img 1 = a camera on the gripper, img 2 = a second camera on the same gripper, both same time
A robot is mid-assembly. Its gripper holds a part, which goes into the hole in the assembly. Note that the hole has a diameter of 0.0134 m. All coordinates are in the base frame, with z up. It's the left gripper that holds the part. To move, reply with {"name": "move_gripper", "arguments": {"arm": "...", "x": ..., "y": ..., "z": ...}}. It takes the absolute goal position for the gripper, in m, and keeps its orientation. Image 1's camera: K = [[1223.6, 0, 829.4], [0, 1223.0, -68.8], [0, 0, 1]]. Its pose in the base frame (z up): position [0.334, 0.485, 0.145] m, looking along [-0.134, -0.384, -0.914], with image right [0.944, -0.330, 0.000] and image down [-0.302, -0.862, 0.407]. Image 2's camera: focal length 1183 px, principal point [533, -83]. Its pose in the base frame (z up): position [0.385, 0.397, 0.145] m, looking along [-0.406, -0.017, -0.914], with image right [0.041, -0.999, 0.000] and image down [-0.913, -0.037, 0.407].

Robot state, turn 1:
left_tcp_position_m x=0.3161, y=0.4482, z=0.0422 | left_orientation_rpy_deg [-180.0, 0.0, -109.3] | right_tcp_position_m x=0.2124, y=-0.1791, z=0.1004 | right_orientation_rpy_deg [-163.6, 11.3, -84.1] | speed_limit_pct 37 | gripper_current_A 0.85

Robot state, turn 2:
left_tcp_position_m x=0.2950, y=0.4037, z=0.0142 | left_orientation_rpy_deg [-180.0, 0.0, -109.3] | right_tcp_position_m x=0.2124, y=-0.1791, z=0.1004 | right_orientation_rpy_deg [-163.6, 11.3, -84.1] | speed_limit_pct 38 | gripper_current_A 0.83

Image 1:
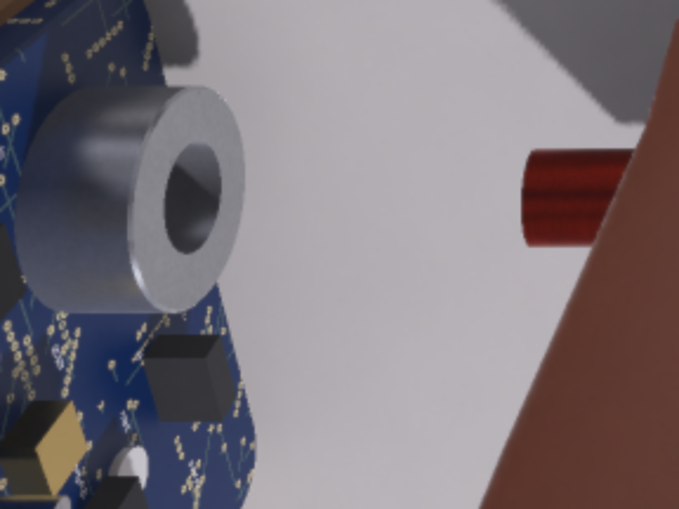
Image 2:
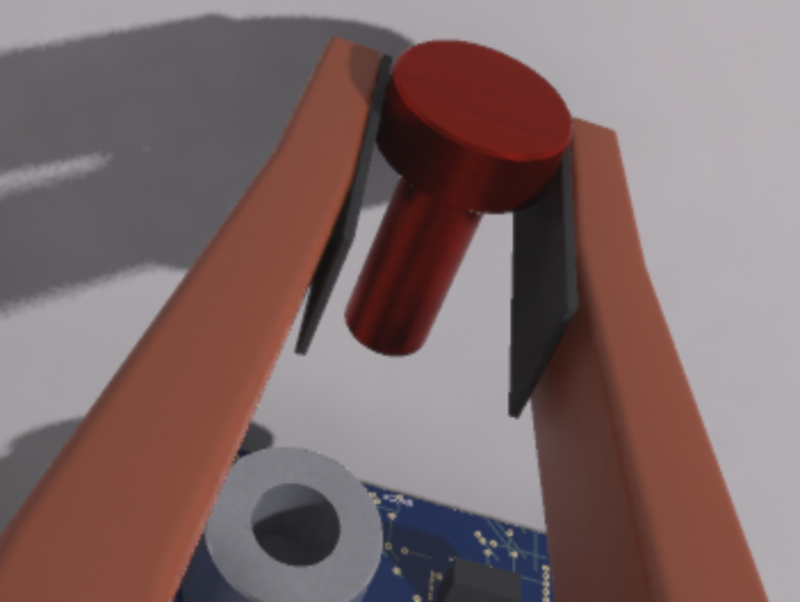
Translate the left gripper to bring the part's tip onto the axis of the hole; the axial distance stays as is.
{"name": "move_gripper", "arguments": {"arm": "left", "x": 0.2950, "y": 0.4037, "z": 0.0141}}
